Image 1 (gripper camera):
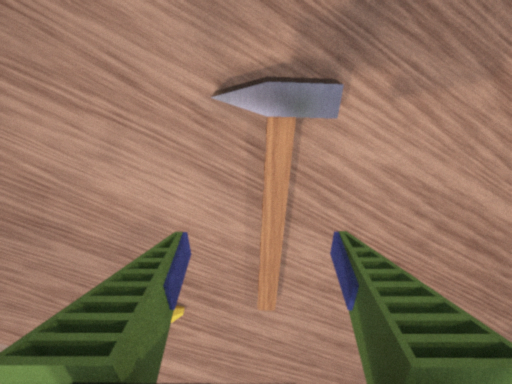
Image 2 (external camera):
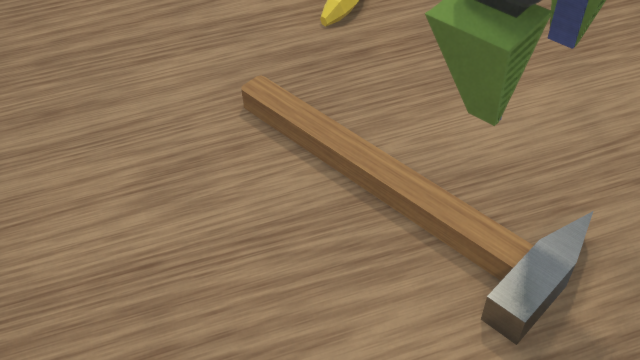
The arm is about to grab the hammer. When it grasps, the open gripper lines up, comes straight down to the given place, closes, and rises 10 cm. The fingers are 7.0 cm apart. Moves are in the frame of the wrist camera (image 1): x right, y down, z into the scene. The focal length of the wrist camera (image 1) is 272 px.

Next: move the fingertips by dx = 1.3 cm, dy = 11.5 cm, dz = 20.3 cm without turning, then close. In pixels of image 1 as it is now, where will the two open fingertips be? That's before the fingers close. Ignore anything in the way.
(240, 304) and (296, 305)

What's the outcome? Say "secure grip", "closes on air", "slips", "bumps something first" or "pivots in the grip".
pivots in the grip
